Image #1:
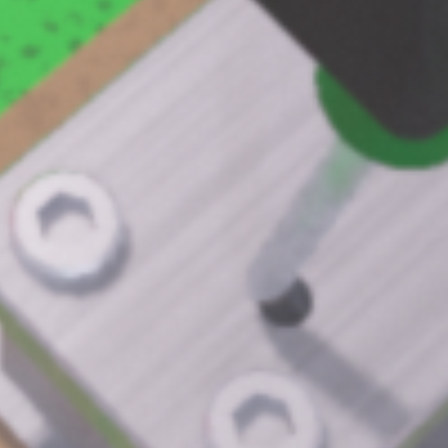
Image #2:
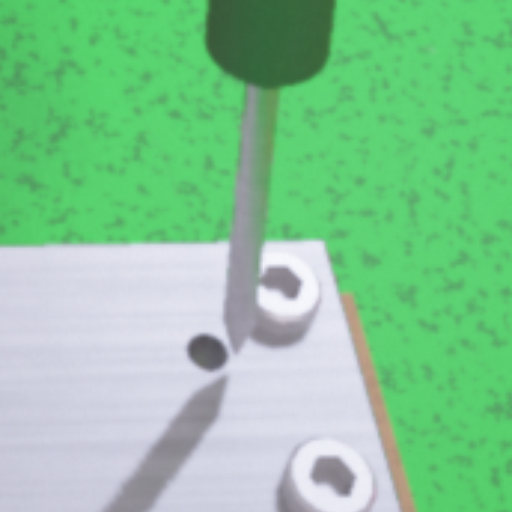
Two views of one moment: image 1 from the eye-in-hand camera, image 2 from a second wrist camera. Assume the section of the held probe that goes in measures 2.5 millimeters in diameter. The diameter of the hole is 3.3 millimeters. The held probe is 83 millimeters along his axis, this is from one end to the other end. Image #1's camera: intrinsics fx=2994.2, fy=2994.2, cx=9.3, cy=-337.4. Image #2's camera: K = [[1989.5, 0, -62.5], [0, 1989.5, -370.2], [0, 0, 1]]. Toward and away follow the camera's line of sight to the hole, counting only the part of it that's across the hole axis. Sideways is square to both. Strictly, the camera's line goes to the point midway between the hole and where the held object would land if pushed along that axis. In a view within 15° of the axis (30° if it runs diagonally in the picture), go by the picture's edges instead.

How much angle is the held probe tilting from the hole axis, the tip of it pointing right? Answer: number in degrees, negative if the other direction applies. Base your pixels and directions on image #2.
+9

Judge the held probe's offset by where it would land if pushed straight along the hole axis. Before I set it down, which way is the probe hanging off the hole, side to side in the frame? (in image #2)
Right

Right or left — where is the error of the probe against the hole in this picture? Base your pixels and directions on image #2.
Right

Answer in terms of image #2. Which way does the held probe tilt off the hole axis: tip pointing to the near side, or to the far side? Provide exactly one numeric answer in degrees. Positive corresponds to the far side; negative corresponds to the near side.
-5

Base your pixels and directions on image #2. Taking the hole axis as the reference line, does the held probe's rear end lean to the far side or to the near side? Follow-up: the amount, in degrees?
Far side, 5°
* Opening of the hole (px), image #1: (285, 300)
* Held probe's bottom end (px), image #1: (252, 298)
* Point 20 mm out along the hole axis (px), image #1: (312, 157)
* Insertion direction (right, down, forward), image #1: [0.01, 0.55, 0.84]
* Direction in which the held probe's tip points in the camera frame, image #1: [-0.16, 0.51, 0.85]
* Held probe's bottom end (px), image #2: (235, 354)
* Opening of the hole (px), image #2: (207, 352)
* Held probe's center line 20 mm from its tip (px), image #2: (255, 162)
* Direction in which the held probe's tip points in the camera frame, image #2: [0.01, 0.87, 0.50]
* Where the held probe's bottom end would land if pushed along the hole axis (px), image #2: (232, 363)
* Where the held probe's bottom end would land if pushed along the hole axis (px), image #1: (250, 307)
